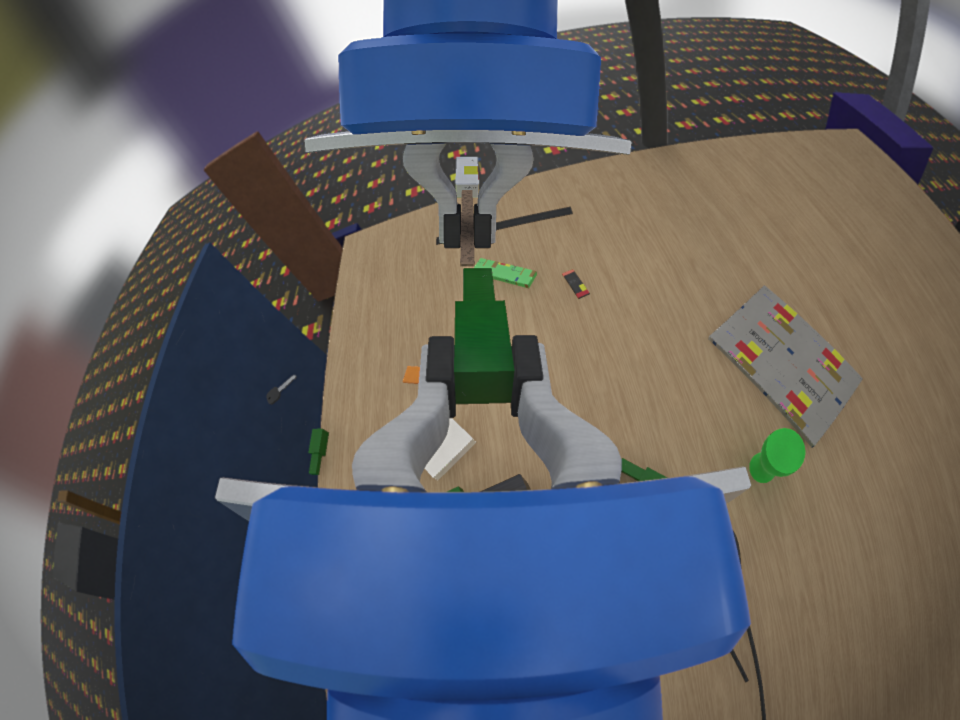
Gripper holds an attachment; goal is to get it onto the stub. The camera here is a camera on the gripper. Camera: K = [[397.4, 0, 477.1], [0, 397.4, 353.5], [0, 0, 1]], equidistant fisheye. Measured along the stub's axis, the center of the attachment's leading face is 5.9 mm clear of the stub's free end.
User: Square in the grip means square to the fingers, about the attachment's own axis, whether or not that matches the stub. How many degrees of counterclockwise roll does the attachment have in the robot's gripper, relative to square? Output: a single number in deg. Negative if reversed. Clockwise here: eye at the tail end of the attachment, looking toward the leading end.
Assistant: 0

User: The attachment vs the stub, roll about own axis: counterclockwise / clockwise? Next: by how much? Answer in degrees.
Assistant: 1° counterclockwise

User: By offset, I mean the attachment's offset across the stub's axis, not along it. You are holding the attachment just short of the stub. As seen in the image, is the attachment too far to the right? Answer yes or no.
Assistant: Yes

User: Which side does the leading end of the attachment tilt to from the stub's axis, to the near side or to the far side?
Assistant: far side

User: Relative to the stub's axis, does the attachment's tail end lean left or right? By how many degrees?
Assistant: 1° right

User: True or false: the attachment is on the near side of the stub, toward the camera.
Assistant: False

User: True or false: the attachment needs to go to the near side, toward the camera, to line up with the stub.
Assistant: True

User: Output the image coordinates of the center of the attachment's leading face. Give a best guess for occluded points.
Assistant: (477, 275)

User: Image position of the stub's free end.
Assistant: (467, 265)

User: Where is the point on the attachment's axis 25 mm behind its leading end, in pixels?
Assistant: (479, 319)

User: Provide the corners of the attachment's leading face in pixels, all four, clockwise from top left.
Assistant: (462, 267), (491, 267), (491, 283), (463, 283)

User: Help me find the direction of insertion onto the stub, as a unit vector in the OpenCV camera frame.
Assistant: [-0.02, -0.74, 0.67]

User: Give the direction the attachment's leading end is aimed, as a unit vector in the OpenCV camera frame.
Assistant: [-0.03, -0.71, 0.70]

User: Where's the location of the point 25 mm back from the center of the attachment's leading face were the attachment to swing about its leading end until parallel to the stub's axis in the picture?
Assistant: (479, 321)

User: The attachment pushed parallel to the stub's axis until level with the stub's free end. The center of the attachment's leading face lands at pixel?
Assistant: (477, 266)

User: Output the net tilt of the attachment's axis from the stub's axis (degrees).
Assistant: 2
